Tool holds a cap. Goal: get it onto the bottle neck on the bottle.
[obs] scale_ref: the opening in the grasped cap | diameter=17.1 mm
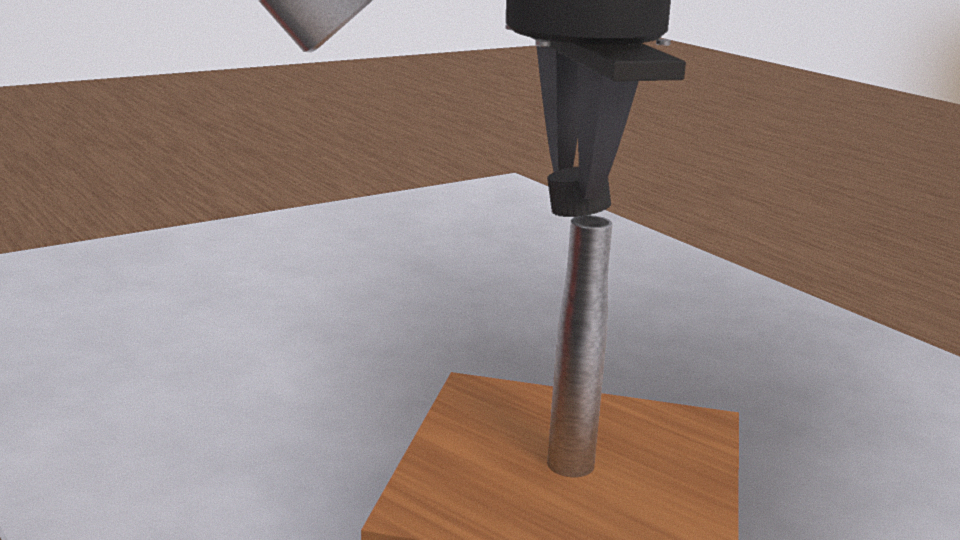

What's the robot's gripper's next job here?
Tilt the cap's top 11 degrees right, pivoting on its leading end. Move the cap 4.1 mm right and 4.0 mm closer to the camera. Then slide it straight on.
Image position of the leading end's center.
(581, 207)
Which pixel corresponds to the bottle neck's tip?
(591, 221)
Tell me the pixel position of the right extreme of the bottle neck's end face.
(612, 223)
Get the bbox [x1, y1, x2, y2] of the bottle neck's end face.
[570, 214, 612, 228]
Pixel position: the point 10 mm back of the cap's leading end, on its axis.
(578, 181)
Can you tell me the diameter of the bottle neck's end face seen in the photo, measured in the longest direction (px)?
42
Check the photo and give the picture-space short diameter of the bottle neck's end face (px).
13
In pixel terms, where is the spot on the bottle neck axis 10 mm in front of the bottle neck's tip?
(593, 194)
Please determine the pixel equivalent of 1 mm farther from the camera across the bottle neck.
0.9
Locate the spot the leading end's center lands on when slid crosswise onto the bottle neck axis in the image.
(592, 212)
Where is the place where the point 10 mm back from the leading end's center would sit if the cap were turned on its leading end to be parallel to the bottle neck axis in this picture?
(583, 181)
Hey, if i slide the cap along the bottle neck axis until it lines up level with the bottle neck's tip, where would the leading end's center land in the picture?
(580, 217)
